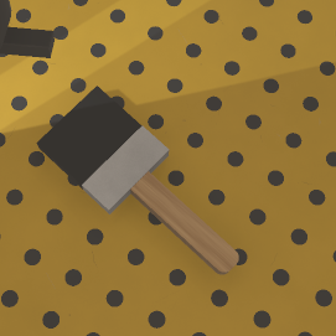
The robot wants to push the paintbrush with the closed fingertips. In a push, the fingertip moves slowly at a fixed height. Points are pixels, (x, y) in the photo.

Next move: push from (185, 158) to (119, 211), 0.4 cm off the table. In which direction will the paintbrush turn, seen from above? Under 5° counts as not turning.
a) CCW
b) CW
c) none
b
